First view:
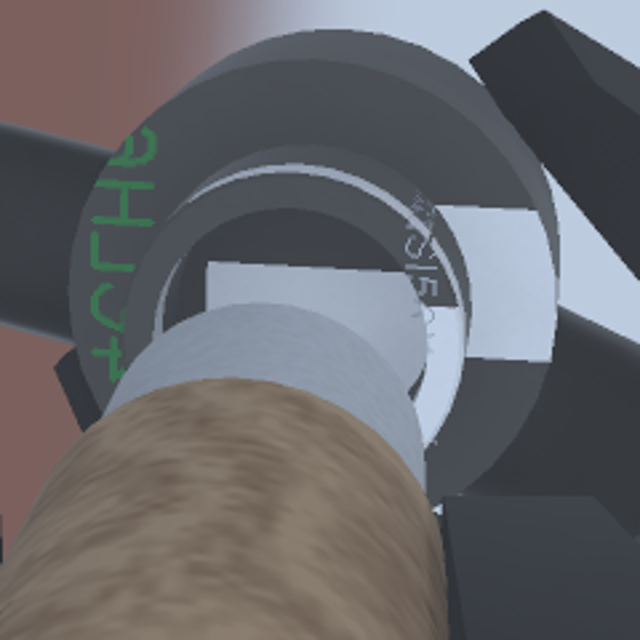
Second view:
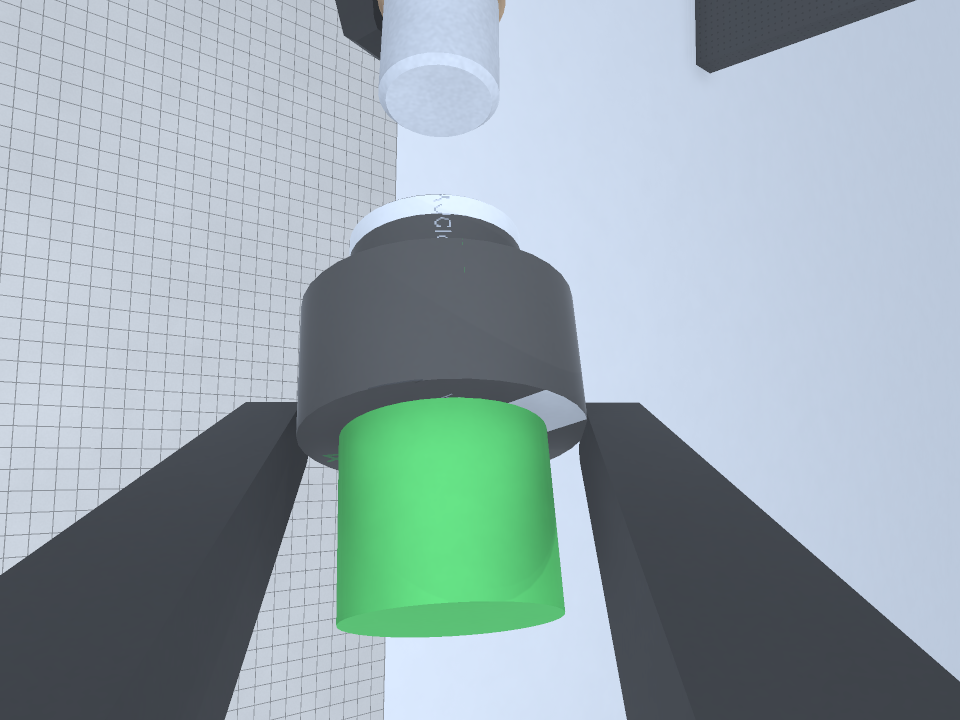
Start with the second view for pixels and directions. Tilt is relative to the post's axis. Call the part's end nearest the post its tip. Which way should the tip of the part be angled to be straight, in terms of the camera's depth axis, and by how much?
Toward the camera, 2°
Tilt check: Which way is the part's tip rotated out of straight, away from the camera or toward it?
The tip is rotated 2° away from the camera.
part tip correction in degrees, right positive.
3
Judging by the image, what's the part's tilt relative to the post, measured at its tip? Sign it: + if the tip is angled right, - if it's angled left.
-3°
